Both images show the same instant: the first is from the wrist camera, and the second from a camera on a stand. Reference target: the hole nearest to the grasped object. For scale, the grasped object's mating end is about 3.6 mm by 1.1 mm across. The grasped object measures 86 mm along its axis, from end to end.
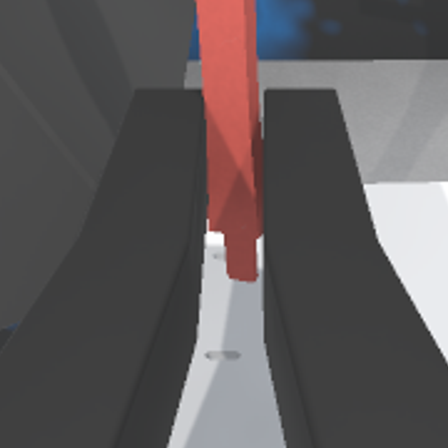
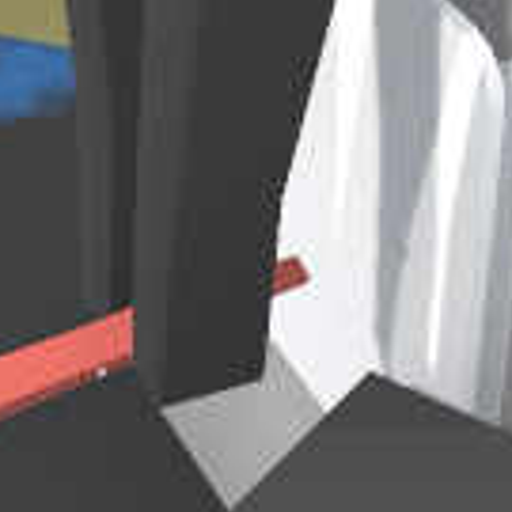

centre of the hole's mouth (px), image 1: (222, 355)
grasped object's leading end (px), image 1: (242, 278)
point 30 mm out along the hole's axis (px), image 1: (212, 134)
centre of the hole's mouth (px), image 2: (403, 250)
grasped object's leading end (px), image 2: (302, 268)
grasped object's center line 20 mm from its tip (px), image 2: (135, 334)
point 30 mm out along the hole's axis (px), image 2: (148, 318)
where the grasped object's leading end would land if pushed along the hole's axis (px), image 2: (391, 244)
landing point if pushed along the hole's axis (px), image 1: (244, 349)
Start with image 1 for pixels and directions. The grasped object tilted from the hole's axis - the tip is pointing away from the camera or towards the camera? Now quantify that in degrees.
6.6° towards
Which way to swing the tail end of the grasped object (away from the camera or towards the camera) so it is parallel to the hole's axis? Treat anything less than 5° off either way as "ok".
towards
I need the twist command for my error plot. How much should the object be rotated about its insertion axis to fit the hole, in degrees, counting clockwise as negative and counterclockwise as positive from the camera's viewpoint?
20.4°
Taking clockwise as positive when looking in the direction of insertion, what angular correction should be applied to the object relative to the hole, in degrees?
-20.4°
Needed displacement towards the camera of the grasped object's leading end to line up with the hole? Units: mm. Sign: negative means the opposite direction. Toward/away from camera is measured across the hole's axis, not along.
0.9
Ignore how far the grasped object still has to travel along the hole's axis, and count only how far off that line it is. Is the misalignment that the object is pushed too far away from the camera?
Yes
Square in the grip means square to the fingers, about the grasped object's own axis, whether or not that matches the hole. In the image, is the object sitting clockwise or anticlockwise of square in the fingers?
clockwise
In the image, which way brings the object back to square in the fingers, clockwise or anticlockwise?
anticlockwise
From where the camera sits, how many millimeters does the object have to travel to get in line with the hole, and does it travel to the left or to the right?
2.5 mm, to the left
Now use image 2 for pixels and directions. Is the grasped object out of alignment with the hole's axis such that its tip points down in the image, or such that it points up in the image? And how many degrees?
6.2° up
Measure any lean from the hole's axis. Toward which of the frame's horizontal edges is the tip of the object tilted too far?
Toward the top edge
